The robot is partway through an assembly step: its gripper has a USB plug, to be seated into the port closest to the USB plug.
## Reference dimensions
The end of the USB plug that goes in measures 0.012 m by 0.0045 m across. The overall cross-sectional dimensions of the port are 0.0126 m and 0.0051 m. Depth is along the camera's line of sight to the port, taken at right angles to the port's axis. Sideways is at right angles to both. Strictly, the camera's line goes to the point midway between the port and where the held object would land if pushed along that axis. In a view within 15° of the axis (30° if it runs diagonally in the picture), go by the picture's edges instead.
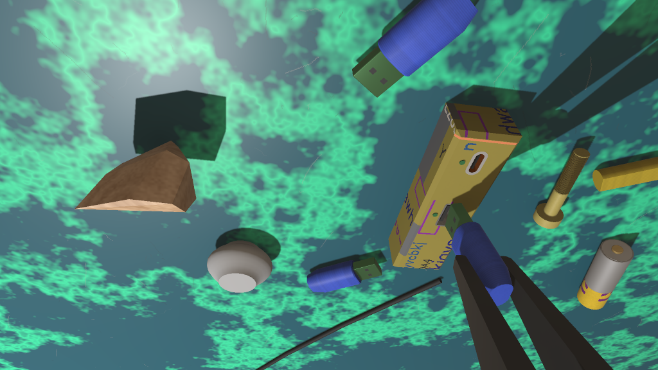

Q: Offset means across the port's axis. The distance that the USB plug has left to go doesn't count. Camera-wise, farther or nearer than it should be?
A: Nearer

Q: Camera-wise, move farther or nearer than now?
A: Farther

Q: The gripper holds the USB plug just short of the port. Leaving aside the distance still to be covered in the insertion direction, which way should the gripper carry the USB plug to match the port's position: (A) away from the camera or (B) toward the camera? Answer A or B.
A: A

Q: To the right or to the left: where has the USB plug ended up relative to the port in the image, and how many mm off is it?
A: To the right, 2.0 mm

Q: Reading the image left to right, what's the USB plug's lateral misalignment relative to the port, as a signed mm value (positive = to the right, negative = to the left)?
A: +2.0 mm

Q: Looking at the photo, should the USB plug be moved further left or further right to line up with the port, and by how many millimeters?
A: Further left, 2.0 mm

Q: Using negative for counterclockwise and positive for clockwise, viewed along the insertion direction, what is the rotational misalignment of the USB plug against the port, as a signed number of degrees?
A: -7°

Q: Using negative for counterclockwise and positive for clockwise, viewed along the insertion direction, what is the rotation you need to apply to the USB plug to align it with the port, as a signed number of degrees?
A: +7°

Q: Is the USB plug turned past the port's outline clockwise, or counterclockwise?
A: counterclockwise

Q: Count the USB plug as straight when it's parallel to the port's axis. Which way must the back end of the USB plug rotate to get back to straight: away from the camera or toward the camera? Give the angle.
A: Away from the camera, 4°

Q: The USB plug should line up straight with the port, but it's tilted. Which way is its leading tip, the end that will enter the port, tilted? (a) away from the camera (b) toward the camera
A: a

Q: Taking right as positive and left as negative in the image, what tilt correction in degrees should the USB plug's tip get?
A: 9°

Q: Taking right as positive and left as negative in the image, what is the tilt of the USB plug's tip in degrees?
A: -9°
